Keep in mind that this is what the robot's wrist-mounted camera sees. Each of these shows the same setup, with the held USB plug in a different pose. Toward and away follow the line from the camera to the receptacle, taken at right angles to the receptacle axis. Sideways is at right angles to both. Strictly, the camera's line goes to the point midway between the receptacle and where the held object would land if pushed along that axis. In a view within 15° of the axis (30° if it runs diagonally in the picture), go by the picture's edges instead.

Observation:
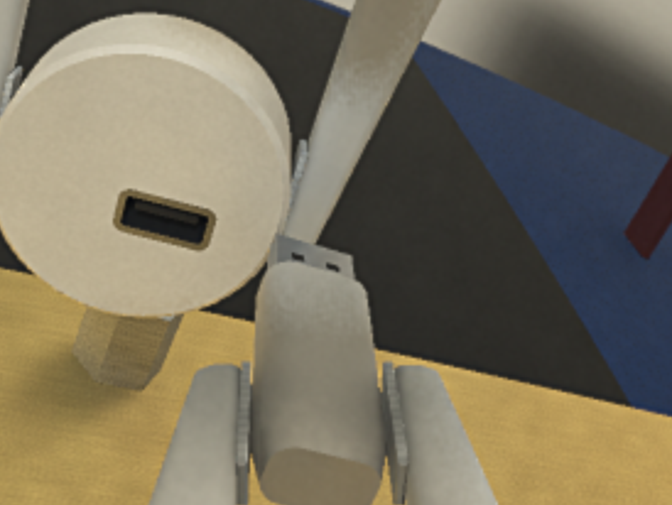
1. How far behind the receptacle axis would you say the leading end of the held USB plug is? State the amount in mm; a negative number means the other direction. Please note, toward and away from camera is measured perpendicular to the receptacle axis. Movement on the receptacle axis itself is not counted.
3.3
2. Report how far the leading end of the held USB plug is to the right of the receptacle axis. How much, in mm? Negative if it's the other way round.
22.1
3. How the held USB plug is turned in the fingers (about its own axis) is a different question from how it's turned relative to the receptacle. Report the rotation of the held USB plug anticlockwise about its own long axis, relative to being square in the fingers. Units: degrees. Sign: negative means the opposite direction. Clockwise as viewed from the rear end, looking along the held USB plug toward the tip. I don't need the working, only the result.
-18
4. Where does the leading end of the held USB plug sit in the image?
(309, 256)

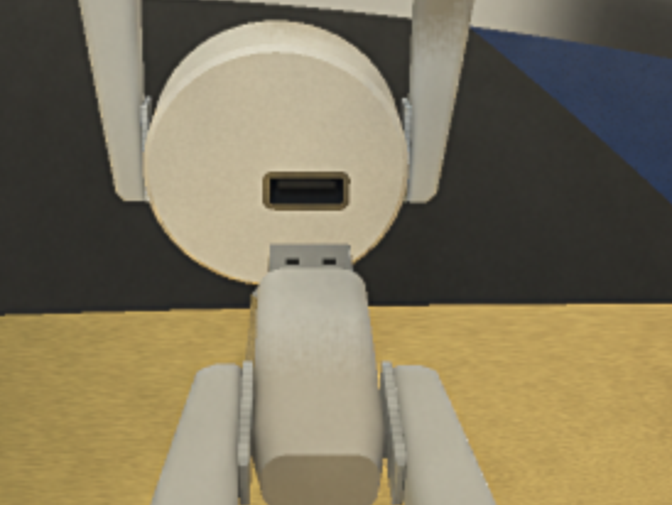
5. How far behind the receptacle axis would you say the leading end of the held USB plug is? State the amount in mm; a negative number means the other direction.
0.0
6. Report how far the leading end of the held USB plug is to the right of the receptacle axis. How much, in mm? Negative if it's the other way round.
0.0
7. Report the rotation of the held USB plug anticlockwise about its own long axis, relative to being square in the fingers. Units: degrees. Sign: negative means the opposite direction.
0
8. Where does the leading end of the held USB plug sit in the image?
(309, 256)

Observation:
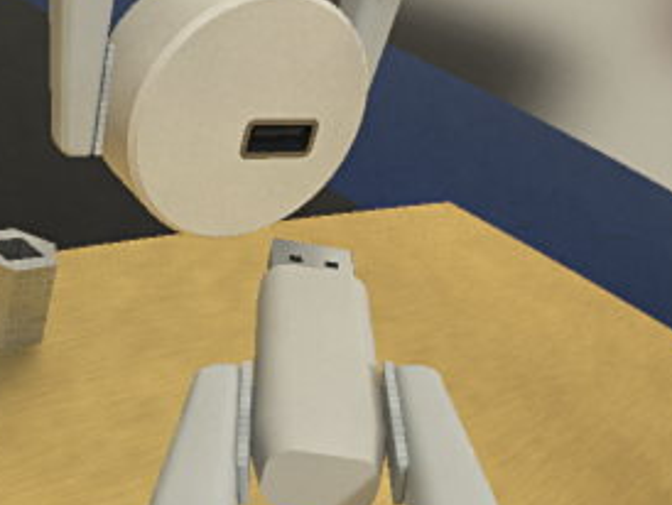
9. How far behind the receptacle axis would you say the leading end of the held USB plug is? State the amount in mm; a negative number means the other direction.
-1.3
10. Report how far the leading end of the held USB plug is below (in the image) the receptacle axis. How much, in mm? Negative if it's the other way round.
10.9
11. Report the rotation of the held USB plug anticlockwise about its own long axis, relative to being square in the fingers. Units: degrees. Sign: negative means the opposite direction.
-11
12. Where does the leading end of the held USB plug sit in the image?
(309, 256)

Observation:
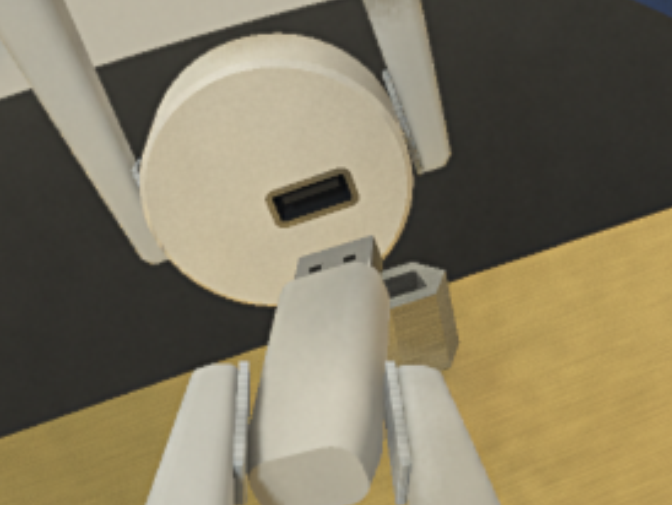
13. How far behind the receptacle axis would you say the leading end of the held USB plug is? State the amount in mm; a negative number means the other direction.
1.8
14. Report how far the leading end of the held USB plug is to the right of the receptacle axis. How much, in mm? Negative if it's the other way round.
3.6
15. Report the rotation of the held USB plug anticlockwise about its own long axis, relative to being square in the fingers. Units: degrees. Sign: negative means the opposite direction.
23
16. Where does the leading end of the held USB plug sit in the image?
(340, 258)

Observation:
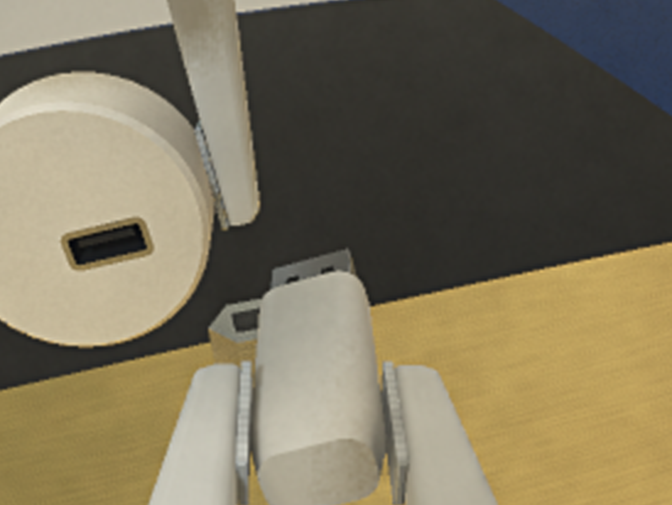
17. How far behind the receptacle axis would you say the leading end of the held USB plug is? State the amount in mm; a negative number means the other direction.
-6.6
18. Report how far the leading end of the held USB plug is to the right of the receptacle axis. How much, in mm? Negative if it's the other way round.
32.8
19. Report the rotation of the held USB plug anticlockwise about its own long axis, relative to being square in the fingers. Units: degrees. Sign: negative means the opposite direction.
18
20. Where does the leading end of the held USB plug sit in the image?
(314, 271)

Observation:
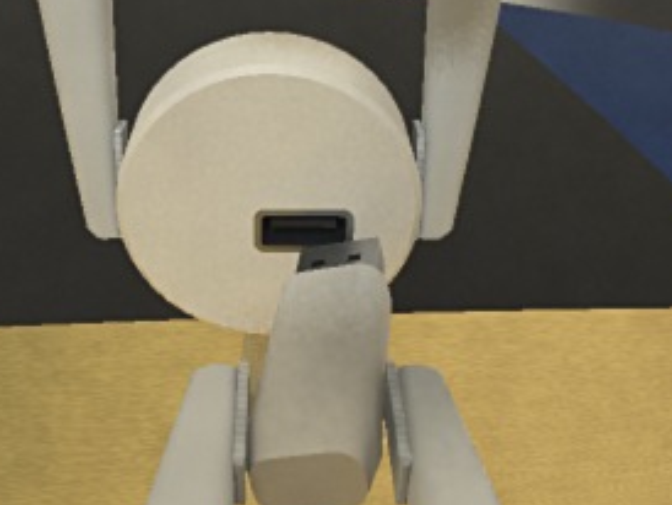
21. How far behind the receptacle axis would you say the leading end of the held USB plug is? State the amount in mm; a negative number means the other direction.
3.8
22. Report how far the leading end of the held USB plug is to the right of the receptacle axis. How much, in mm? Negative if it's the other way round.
5.5
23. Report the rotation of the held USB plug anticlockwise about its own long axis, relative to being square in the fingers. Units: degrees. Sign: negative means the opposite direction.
14
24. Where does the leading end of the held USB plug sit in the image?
(342, 254)

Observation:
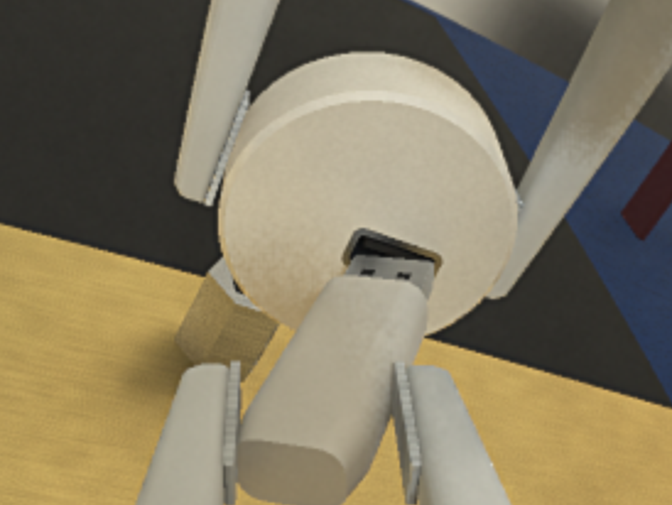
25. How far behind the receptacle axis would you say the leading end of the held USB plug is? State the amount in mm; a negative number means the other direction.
-0.2
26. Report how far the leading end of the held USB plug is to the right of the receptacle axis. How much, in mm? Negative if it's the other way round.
0.1
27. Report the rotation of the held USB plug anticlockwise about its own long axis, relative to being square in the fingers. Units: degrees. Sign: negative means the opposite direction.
4
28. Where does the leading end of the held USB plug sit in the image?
(394, 271)

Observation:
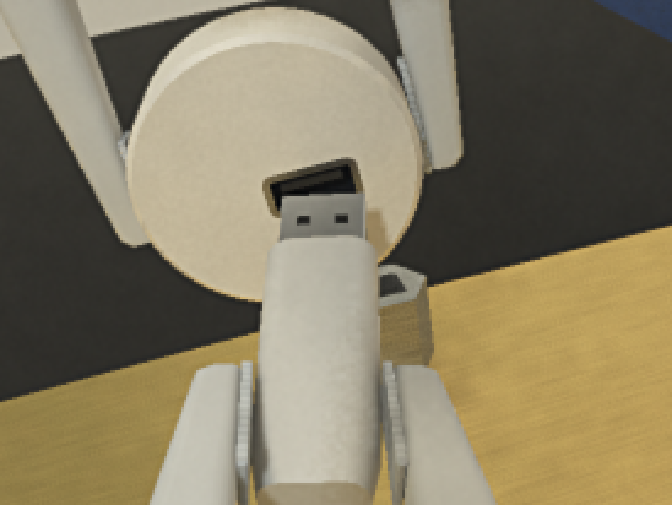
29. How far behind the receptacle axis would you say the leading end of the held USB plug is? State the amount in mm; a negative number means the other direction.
-0.7
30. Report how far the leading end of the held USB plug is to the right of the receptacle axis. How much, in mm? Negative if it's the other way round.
1.5
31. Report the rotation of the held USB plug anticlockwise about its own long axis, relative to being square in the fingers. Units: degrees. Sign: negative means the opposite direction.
7
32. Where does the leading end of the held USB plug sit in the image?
(324, 205)
